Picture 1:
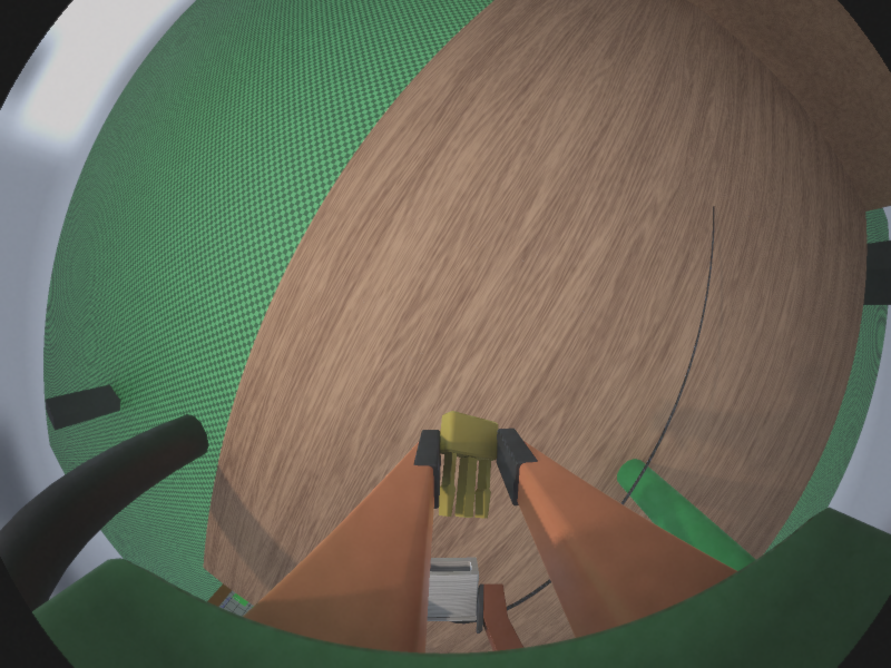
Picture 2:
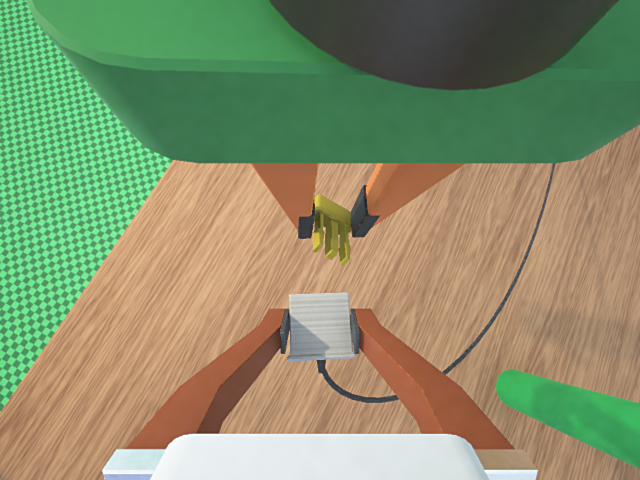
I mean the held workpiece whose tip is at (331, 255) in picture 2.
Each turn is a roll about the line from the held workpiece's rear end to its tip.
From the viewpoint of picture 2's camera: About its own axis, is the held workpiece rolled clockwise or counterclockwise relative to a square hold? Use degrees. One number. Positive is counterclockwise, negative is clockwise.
-31.7
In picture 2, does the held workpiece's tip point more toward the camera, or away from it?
Toward
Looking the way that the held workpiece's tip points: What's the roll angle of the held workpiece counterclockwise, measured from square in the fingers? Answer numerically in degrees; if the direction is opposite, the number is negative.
+31.7
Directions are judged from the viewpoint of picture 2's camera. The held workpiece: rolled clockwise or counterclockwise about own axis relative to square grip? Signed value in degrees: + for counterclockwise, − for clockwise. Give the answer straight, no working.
-31.7
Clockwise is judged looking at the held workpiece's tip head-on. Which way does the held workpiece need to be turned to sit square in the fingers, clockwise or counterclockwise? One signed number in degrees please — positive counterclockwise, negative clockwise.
+31.7
